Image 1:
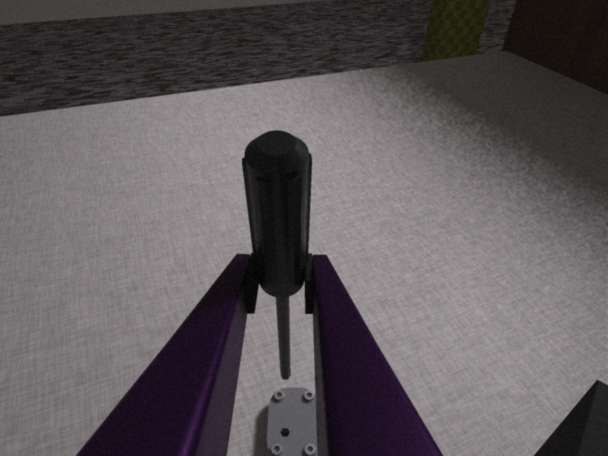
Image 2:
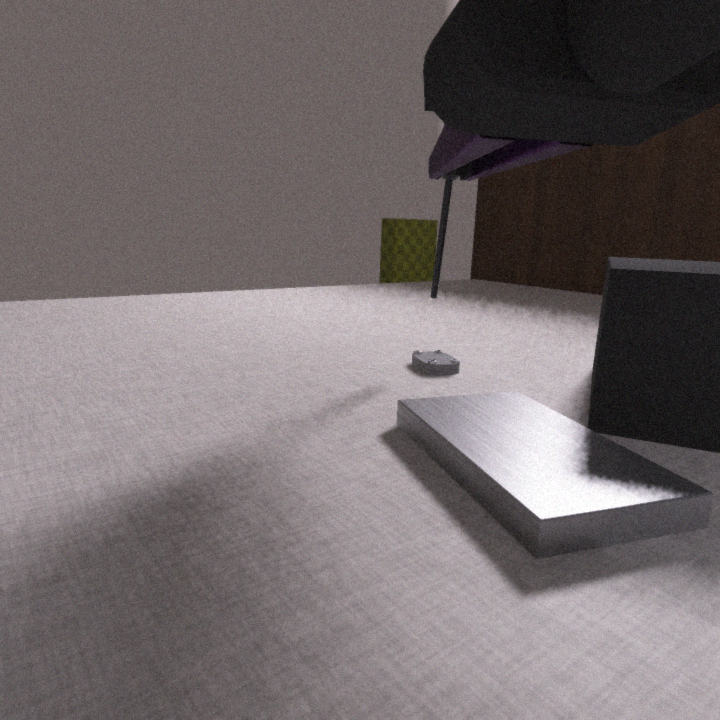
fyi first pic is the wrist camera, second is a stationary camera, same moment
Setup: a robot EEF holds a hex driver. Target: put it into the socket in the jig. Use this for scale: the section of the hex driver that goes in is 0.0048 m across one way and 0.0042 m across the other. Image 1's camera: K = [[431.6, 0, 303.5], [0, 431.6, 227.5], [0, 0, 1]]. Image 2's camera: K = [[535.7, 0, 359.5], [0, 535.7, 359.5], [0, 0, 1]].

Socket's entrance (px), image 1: [285, 432]
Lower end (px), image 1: [285, 375]
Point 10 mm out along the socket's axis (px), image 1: [284, 423]
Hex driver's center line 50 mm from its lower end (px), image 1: [283, 325]
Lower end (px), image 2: [433, 297]
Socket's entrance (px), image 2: [432, 359]
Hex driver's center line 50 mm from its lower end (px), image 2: [443, 226]
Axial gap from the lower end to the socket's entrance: 43.5 mm
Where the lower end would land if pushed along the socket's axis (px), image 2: [429, 357]
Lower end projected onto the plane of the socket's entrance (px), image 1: [286, 420]
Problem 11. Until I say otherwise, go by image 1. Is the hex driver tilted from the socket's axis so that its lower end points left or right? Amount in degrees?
Right, 1°
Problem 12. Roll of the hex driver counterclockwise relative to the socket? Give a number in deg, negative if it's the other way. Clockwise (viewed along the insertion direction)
0
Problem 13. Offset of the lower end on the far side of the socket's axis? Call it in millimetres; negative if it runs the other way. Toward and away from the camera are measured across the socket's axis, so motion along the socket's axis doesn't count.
+6.4
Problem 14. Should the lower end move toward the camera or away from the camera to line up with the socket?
Toward
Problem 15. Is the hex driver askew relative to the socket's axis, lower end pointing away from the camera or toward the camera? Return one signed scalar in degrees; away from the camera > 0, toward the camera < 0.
+10
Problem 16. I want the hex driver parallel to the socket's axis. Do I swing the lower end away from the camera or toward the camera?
Toward
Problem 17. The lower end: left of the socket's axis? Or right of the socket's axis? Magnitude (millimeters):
Right, 0.6 mm
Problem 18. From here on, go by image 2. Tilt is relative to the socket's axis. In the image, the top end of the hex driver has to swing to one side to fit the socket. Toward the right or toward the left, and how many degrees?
Toward the left, 4°
